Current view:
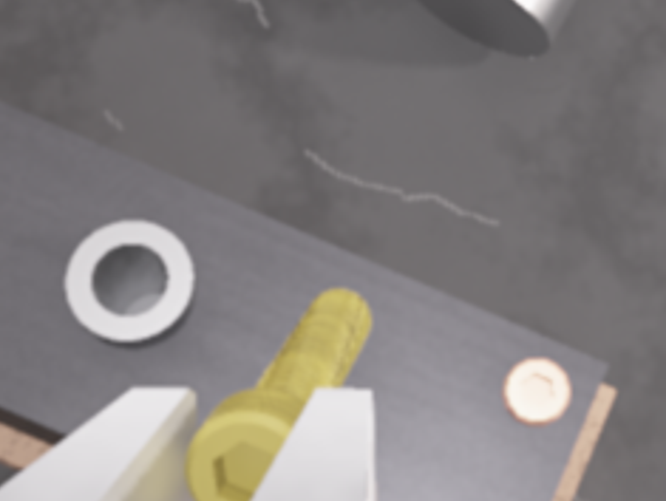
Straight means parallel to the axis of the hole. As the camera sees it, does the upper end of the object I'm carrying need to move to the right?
Yes
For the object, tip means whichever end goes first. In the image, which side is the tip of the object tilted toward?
Right
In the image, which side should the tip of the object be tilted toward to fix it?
Left
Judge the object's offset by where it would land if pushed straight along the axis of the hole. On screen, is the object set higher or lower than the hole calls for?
lower
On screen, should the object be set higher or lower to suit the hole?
higher
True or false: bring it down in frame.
False
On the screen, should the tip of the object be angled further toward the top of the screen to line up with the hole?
No
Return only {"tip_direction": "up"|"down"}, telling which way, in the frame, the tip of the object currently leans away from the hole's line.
{"tip_direction": "up"}
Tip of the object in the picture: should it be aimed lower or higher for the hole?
lower
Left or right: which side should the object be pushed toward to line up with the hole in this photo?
left
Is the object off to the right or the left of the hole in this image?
The right
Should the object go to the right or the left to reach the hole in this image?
The left
